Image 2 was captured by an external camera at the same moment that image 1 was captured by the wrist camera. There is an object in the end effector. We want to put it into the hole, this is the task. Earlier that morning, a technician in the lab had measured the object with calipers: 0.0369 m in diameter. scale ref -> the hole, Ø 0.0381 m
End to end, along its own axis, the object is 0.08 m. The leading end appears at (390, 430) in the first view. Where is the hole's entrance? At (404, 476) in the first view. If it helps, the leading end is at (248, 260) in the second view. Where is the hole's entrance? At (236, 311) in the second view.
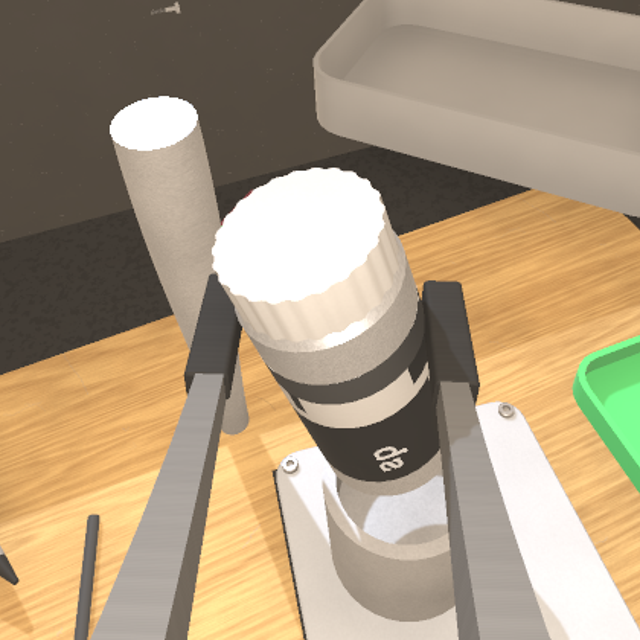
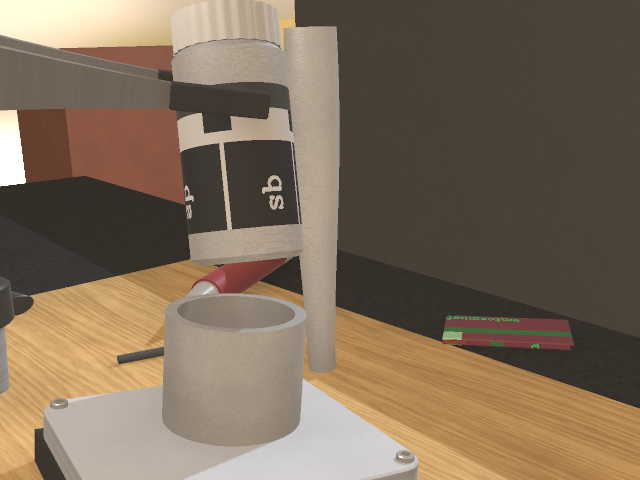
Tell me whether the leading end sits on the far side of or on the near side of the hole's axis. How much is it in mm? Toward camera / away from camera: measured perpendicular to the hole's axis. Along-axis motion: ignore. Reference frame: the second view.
far side, 4.0 mm

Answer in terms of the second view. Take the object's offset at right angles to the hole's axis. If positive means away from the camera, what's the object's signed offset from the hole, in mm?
+4.0 mm

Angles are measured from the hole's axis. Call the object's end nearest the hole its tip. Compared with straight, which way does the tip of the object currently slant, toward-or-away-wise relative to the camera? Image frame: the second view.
Toward the camera

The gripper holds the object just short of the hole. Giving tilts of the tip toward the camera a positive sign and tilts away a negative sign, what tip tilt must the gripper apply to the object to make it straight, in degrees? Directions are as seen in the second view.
-11.2°

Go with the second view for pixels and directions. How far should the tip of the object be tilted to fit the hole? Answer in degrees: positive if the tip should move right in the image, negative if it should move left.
-8.2°

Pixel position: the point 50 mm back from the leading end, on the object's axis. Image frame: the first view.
(339, 320)

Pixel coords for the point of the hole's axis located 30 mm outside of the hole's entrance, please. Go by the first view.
(403, 410)

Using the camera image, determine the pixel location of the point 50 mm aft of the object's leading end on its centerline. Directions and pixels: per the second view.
(233, 108)

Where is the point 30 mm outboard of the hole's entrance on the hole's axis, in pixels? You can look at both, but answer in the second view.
(240, 219)

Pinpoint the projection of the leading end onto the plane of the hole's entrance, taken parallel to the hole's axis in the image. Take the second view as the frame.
(246, 308)

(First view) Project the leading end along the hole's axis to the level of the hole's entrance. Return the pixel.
(391, 464)

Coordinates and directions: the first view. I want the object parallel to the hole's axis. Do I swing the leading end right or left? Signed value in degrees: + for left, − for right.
12.3

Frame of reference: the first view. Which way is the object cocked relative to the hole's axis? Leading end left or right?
right
